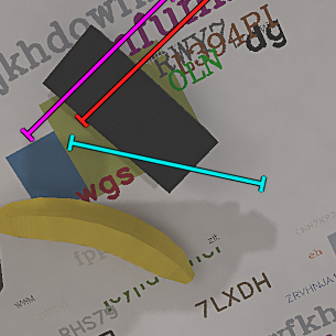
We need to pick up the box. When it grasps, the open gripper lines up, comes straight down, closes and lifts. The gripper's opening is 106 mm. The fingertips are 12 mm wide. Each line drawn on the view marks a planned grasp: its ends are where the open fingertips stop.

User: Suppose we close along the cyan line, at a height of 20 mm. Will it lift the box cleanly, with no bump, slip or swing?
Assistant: No
